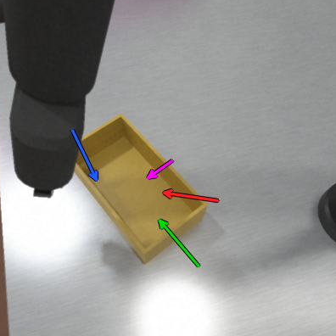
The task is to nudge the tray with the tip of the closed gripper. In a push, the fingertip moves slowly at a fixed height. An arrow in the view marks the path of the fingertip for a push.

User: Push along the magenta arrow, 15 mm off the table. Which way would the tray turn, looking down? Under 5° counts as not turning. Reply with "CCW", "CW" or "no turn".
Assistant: no turn
